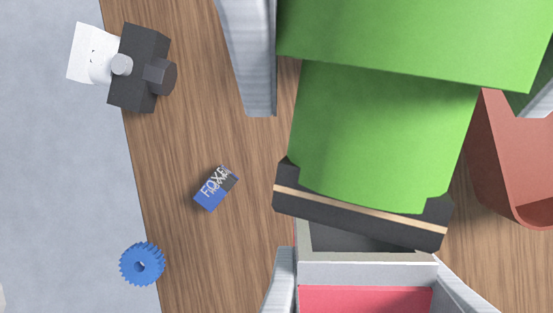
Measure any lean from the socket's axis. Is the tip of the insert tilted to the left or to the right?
The tip is tilted to the left.

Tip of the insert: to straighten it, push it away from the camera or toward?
Away

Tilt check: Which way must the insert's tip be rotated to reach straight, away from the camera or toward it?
The tip must be rotated 5.5° away from the camera.

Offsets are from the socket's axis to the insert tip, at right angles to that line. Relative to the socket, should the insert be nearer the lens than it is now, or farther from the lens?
Farther

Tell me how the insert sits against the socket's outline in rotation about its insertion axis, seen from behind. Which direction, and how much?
Clockwise, 15.3 degrees

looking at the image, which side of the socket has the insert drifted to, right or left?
left

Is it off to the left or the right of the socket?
left

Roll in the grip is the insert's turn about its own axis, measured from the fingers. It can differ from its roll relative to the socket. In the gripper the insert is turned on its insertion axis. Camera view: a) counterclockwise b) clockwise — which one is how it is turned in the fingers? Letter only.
b
